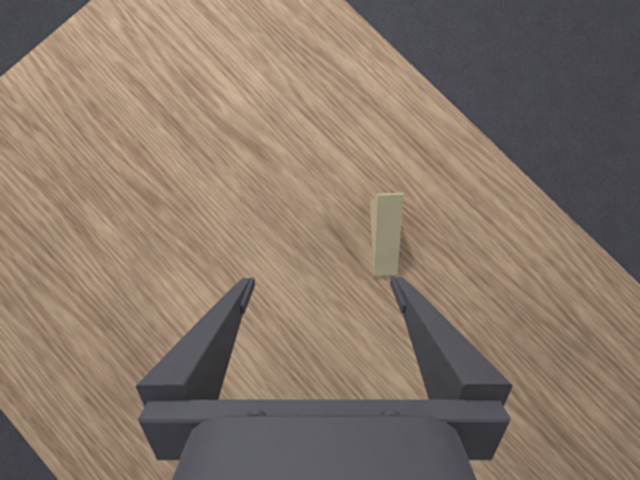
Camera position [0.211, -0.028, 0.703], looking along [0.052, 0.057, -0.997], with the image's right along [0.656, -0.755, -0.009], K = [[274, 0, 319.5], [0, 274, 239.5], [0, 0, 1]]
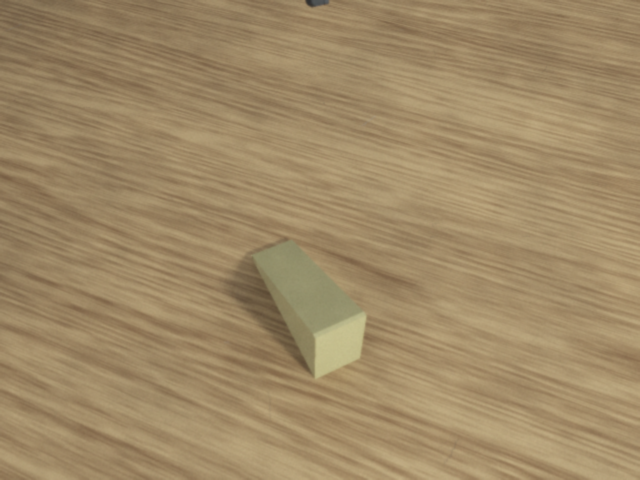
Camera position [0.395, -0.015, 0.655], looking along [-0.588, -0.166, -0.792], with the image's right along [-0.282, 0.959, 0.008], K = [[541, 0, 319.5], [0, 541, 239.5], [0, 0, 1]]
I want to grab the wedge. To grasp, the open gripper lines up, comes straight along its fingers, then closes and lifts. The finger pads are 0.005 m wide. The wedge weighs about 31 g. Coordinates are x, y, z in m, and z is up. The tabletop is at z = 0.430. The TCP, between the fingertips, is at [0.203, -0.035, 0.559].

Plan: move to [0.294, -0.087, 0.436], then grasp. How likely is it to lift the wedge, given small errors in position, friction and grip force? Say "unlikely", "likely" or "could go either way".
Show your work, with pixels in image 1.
Open fingertips: [387, 236] and [459, 236]
Their height above the table: 0.006 m
Way in: a finger hits the wedge at [389, 245].
Answer: unlikely

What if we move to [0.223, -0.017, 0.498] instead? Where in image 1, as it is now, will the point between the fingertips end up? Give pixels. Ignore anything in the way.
[321, 238]

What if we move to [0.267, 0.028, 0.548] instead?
[313, 126]

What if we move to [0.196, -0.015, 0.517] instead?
[292, 264]

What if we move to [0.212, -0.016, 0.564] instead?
[305, 244]

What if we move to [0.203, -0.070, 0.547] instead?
[369, 320]

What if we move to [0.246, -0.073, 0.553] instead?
[426, 267]

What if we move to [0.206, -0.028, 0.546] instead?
[317, 267]

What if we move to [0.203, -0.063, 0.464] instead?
[346, 294]
